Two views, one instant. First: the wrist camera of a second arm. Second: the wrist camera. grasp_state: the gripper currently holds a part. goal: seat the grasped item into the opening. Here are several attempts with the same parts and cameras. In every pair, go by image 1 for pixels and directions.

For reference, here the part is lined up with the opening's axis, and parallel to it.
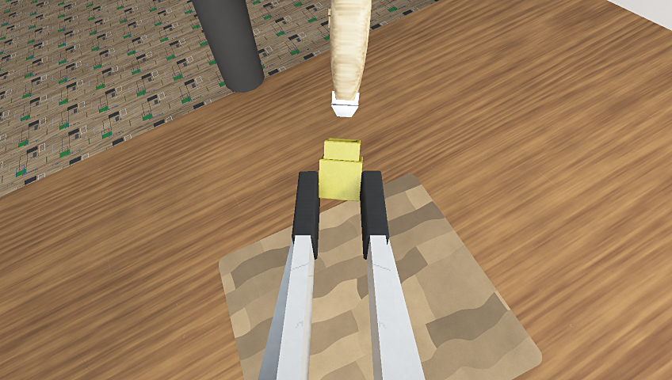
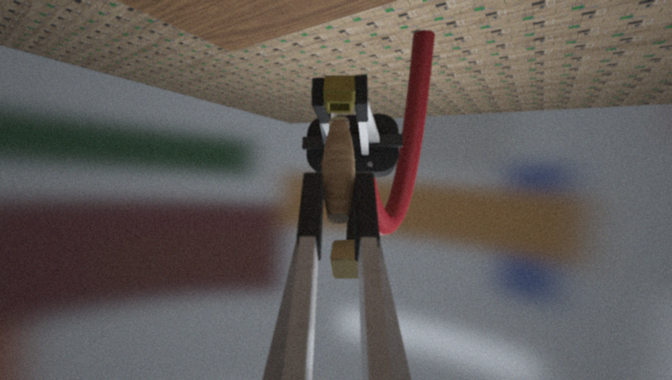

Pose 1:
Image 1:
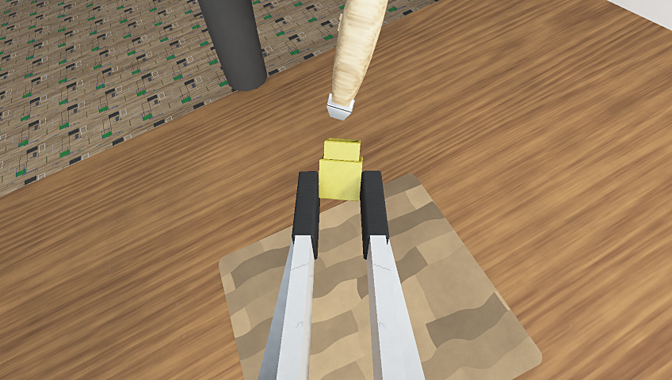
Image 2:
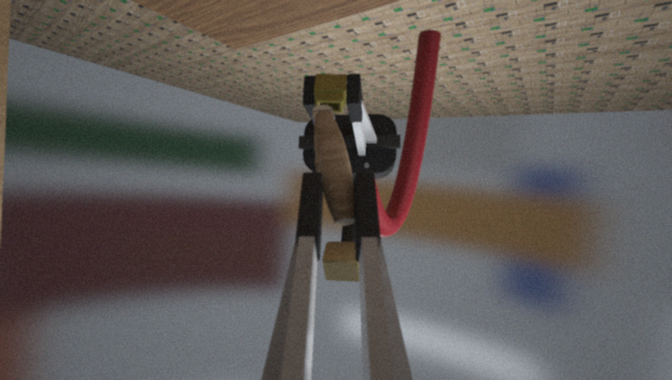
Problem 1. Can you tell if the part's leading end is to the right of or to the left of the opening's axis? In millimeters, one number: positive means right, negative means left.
-2.9
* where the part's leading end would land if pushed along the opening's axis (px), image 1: [336, 137]

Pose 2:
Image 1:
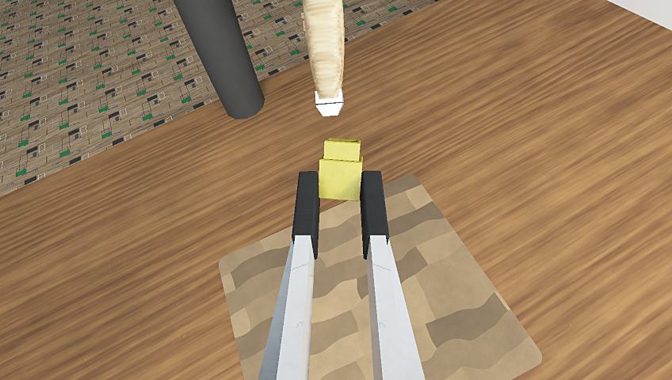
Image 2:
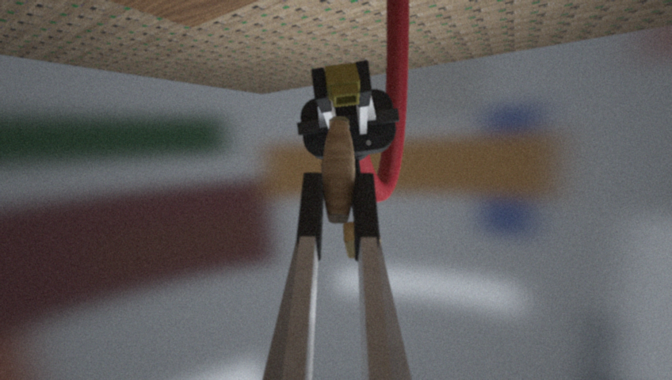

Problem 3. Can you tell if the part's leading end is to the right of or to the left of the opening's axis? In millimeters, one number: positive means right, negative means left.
-5.4
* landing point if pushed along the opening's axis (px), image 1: [329, 140]

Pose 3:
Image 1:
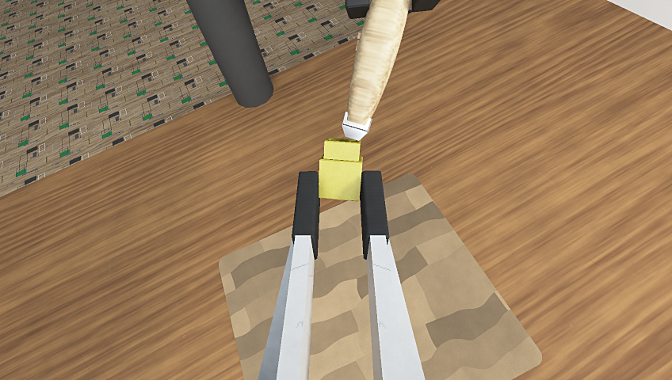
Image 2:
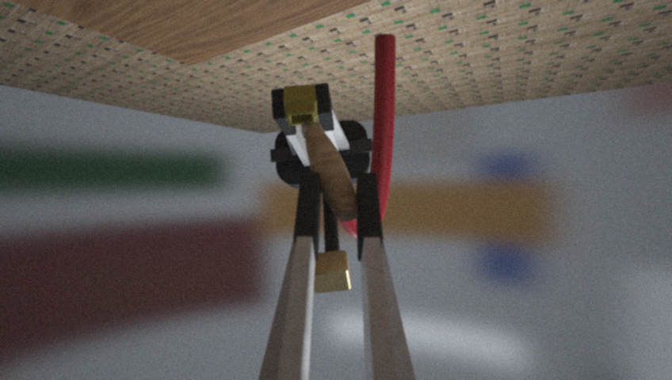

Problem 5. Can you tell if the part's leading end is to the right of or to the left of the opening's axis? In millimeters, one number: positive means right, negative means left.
3.8
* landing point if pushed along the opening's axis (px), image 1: [352, 141]

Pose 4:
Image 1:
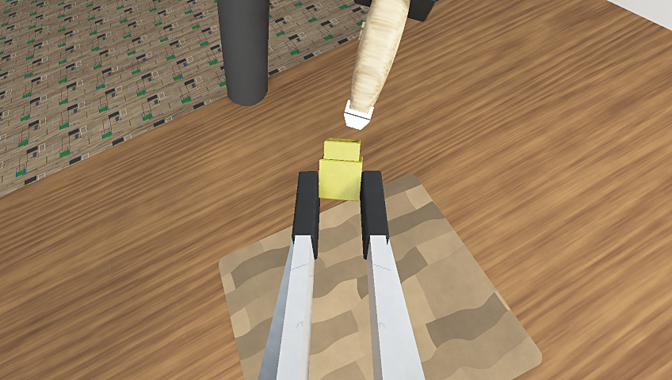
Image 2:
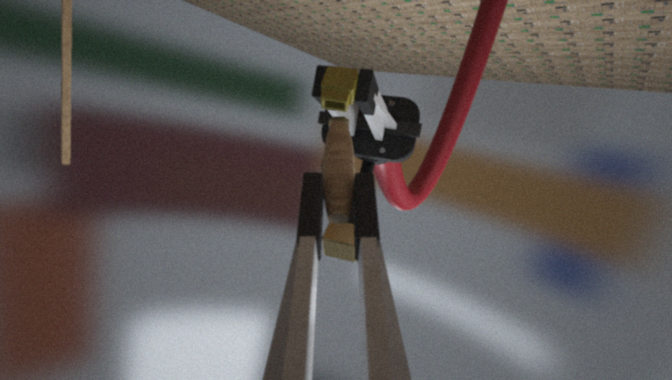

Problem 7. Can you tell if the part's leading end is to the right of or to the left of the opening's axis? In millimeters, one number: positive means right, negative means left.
3.9
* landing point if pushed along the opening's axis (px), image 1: [352, 142]
